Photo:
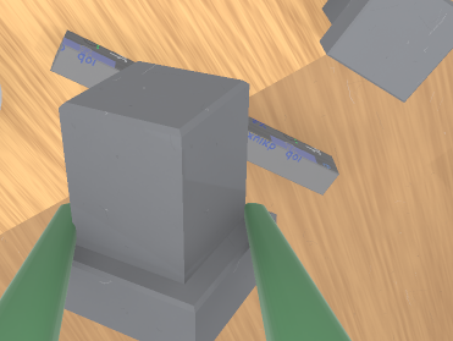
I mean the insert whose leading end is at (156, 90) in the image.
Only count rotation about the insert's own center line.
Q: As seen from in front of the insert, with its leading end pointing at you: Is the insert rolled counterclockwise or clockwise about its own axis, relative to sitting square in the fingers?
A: clockwise
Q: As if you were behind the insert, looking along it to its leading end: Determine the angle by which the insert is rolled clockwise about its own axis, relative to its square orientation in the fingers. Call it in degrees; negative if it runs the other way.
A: -32
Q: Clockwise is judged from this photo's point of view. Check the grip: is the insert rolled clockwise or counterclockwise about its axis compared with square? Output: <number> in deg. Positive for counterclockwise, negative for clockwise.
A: -32
